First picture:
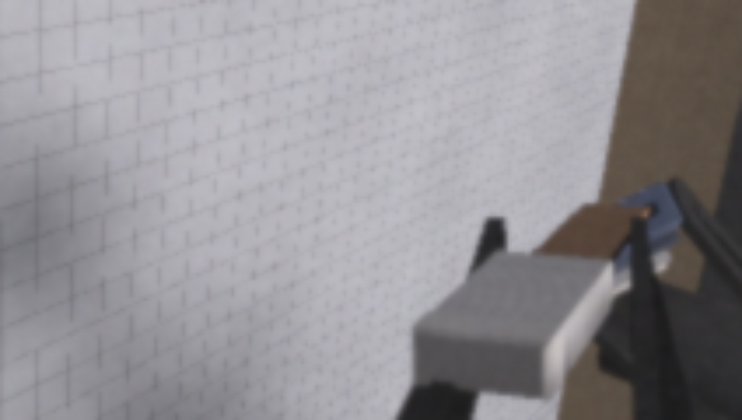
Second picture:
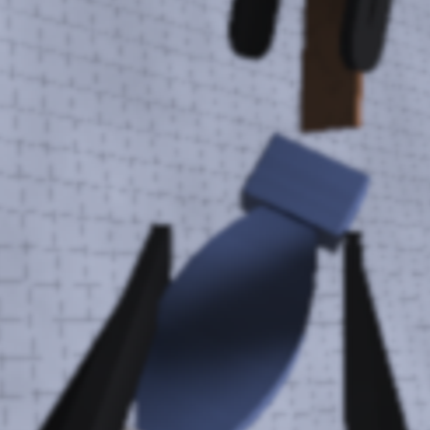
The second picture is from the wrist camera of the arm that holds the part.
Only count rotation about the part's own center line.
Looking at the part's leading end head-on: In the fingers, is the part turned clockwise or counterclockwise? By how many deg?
Counterclockwise, 3°
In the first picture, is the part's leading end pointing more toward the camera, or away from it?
Toward
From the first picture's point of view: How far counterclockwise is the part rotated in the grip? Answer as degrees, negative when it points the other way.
3
